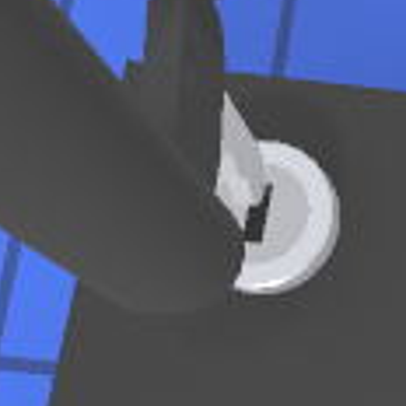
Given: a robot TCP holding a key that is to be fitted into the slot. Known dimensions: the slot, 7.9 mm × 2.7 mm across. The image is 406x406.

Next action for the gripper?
Tilt the key's back end 6° left, pivoting on its tip. Twist it 8° clockwise, as seen from its back end. Shift the key 3.5 mm left. Then slide it straight in.
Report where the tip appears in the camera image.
(254, 186)
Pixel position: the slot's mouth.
(257, 212)
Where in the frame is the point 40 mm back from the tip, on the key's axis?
(179, 81)
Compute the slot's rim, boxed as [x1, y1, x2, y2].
[241, 181, 273, 244]
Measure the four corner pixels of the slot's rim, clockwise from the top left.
(253, 181), (273, 184), (261, 244), (241, 241)
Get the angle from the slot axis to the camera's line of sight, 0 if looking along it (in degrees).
21°
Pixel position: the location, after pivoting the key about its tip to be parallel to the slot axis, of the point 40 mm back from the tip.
(131, 75)
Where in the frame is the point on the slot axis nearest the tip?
(225, 185)
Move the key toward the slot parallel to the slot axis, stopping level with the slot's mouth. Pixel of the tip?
(284, 214)
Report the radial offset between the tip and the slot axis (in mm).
3.5 mm
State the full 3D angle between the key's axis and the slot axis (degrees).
6°
